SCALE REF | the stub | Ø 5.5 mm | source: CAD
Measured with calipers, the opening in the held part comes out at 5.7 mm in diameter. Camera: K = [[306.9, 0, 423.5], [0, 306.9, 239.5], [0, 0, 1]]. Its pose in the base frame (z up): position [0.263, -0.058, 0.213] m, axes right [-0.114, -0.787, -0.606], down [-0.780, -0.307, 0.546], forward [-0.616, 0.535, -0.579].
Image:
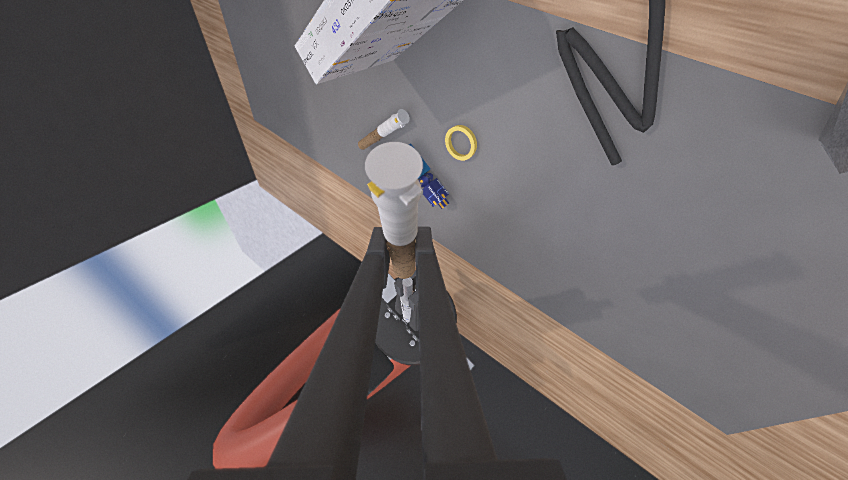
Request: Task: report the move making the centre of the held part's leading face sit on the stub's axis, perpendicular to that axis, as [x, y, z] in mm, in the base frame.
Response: [0.5, -0.1, -1.6]

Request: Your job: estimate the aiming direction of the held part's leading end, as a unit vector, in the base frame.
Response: [-0.87, 0.39, -0.30]

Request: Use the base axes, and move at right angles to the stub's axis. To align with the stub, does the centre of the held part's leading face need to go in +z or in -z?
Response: -z

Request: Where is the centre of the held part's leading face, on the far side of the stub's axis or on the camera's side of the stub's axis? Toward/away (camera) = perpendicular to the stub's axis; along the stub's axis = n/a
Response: Camera's side

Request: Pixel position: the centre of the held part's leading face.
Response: [404, 268]

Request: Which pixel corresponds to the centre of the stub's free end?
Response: [407, 281]

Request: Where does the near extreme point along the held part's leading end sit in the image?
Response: [405, 278]

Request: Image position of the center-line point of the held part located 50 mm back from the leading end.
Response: [399, 217]

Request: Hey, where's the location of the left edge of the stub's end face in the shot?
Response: [402, 282]

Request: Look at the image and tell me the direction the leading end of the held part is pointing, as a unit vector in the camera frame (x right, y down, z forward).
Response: [-0.03, 0.40, 0.92]

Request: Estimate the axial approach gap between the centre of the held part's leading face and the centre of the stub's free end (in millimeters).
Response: 27 mm

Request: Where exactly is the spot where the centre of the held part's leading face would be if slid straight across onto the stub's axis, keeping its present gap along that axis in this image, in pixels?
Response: [406, 265]

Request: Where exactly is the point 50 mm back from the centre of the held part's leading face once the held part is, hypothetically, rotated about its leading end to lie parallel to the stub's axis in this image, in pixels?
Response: [400, 217]

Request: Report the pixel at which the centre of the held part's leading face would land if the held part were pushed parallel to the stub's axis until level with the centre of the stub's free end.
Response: [405, 284]
